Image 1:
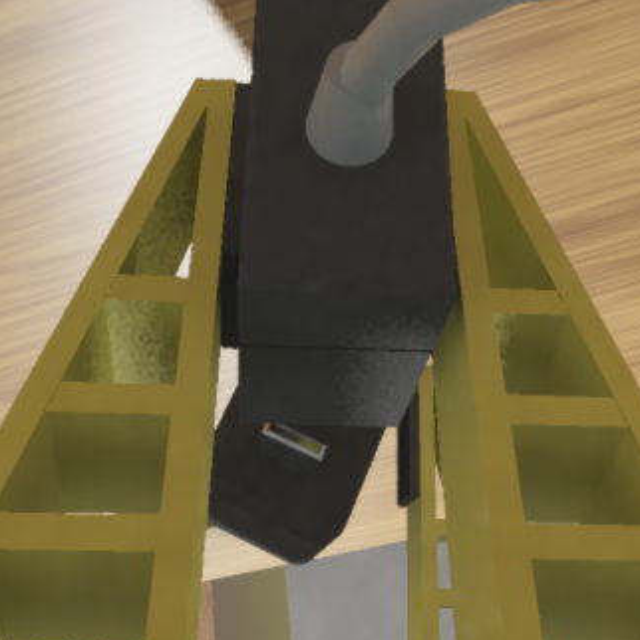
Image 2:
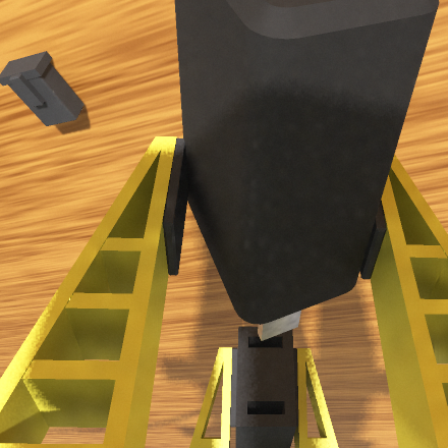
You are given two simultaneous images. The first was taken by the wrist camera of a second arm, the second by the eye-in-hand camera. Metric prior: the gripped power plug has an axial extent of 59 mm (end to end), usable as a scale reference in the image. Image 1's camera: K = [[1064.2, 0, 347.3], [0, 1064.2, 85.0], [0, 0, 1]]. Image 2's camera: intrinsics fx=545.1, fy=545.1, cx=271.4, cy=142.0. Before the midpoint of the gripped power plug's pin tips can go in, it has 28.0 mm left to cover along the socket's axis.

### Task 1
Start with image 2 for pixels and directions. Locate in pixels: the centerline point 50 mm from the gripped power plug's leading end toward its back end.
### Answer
(286, 30)
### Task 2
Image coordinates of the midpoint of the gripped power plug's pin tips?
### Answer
(261, 297)
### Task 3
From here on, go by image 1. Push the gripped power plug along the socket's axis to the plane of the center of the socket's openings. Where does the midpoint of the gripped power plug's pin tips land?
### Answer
(344, 266)
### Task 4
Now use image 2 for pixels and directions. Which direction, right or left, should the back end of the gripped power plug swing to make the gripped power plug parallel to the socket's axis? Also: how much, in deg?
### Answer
Left, 0.3°
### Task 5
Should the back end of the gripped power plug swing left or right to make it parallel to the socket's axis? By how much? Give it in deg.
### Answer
Left, 0.3°
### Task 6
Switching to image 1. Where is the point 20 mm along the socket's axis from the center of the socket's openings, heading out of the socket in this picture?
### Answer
(307, 378)
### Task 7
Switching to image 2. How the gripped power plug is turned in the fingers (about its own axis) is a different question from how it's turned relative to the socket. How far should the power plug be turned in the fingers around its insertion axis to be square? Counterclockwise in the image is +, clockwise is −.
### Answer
-23.0°
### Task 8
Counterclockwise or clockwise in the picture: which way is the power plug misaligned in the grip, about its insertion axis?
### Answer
counterclockwise
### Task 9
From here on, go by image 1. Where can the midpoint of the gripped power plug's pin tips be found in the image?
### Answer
(321, 378)
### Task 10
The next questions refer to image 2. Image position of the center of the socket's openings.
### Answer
(265, 373)
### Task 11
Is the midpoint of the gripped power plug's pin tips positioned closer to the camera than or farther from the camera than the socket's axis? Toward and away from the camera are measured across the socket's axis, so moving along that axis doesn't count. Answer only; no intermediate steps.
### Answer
Farther
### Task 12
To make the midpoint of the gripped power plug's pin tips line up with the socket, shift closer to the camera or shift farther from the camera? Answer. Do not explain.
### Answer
Closer
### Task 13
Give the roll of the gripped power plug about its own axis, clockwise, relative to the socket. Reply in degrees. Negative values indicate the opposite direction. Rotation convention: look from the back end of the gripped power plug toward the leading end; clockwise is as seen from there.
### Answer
-23.0
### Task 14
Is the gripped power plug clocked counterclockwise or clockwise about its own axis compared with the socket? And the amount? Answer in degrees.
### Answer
Counterclockwise, 23.0°
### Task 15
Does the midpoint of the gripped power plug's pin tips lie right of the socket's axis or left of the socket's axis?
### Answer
Left
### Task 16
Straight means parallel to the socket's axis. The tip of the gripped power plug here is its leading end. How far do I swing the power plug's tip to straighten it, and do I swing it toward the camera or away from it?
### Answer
5.7°, away from the camera
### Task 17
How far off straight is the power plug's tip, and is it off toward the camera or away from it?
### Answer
5.7°, toward the camera
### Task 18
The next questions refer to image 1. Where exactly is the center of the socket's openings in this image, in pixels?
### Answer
(320, 296)
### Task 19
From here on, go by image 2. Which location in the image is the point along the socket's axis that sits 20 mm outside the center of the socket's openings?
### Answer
(270, 332)
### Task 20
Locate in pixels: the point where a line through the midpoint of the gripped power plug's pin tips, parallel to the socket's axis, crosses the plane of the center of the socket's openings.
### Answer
(256, 360)
